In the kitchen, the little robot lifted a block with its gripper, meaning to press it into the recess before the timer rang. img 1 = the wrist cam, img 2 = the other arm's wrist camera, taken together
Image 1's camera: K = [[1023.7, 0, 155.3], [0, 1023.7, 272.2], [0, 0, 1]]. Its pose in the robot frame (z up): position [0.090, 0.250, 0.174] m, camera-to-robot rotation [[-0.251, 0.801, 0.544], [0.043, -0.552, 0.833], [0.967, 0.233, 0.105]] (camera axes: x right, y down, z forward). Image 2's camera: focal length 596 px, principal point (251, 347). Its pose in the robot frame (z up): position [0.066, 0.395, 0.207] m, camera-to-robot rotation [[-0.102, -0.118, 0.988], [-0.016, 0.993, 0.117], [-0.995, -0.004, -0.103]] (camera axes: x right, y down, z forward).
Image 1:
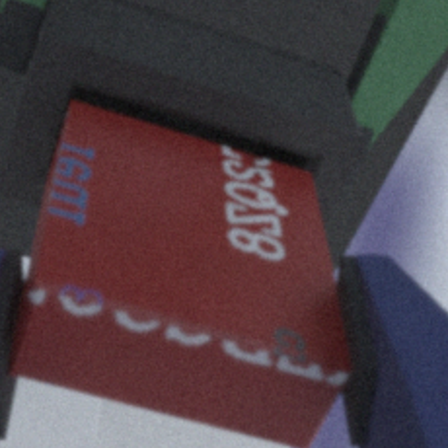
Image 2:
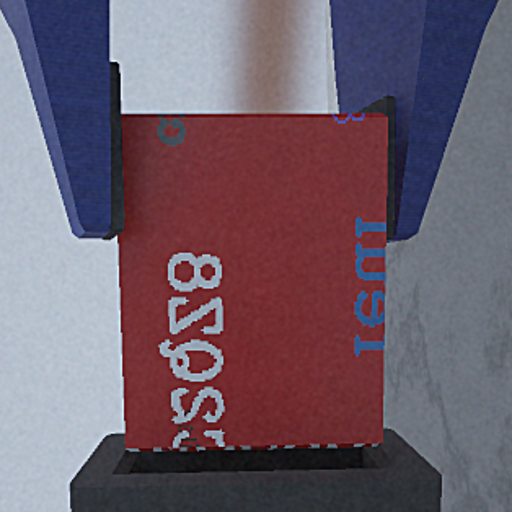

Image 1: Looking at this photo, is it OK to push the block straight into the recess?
Yes. It's lined up and straight, so guide it straight in.
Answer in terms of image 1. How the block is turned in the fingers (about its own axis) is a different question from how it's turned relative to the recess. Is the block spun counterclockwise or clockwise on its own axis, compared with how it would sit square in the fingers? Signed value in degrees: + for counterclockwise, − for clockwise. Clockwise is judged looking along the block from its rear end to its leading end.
-18
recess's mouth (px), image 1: (178, 165)
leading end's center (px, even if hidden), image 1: (178, 174)
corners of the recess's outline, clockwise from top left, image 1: (71, 88), (311, 161), (275, 237), (46, 170)
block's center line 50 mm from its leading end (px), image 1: (178, 329)
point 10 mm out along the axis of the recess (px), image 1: (178, 190)
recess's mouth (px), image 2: (253, 453)
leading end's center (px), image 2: (253, 437)
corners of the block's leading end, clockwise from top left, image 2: (143, 430), (358, 425), (376, 446), (131, 451)
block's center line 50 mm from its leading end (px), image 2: (250, 183)
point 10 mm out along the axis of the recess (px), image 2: (253, 404)
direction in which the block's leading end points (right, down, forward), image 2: [0.01, 0.99, 0.12]
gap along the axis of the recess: 3 mm
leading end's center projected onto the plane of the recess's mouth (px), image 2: (253, 452)
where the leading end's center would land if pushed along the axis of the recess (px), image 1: (178, 166)
